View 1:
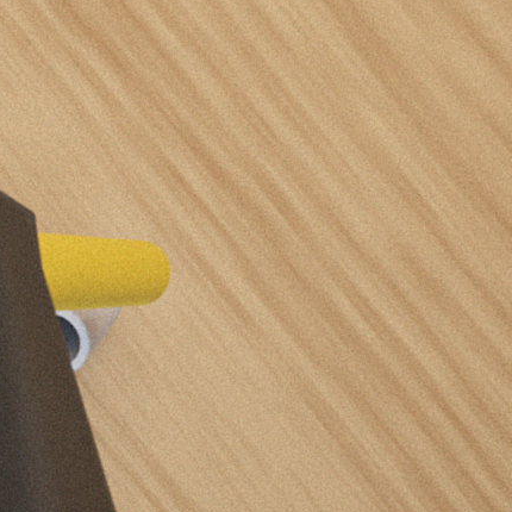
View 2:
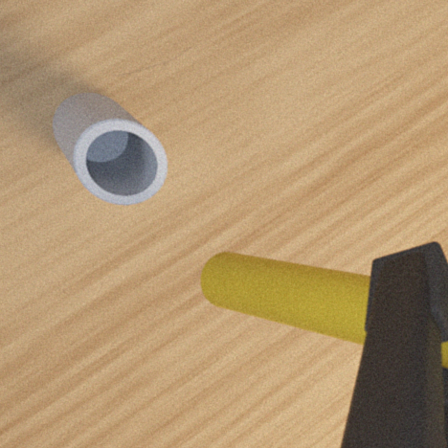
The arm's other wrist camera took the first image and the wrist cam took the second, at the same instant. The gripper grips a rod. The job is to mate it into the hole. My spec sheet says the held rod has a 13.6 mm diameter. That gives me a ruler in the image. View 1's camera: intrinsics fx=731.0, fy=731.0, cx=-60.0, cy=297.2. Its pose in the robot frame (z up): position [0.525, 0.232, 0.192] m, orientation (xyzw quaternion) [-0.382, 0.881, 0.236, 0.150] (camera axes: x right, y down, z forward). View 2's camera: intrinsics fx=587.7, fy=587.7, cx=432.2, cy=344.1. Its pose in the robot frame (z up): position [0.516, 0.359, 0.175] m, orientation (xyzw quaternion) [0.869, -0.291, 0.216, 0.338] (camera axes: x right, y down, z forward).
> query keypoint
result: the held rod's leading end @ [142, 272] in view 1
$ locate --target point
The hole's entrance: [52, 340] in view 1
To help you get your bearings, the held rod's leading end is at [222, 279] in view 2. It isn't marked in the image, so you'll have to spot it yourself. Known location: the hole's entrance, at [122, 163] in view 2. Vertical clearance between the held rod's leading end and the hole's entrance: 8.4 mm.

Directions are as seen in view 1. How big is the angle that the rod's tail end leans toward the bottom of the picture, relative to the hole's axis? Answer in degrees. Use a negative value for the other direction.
-13
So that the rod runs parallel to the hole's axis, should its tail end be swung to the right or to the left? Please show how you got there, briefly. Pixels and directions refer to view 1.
Tip at [142, 272]
30 mm back along its center line: [67, 272]
If it were straight, that would be at [106, 319]
The difference has a component of 45.5 px to the left
At about 5.56 px/mm, that's 45.5 / 5.56 = 8.2 mm
Its tail end leans asin(8.2 / 30) = 16° that way, so its tip points to the right
So: Right
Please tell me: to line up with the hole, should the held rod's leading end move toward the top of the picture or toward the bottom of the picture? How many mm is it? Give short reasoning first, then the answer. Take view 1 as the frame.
Tip at [142, 272], hole at [52, 340]
Gap along the axis ≈ 8.4 mm
Pushed straight in, it lands at [150, 262]
Its miss has a component of 92.1 px toward the top of the picture
Scale that way ≈ 4.06 px/mm
Offset = 92.1 / 4.06 = 22.7 mm
So: Down, 22.7 mm
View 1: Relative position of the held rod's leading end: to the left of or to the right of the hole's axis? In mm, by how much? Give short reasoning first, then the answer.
Tip at [142, 272], hole at [52, 340]
Gap along the axis ≈ 8.4 mm
Pushed straight in, it lands at [150, 262]
Its miss has a component of 91.9 px to the right
Scale that way ≈ 4.31 px/mm
Offset = 91.9 / 4.31 = 21.3 mm
So: Right, 21.3 mm
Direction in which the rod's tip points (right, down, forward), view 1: [0.66, -0.03, 0.75]
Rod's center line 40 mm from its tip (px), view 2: [336, 303]
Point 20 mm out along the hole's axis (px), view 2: [145, 190]
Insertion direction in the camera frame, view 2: [-0.57, -0.46, 0.68]
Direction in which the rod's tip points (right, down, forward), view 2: [-0.79, -0.19, 0.58]
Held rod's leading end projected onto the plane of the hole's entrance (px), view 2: [211, 266]
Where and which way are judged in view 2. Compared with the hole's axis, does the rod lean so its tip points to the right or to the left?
Left
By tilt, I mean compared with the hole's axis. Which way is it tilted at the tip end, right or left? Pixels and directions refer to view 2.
left
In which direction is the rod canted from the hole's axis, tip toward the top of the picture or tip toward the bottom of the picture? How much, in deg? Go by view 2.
Down, 10 degrees
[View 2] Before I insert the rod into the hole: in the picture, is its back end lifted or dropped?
Lifted
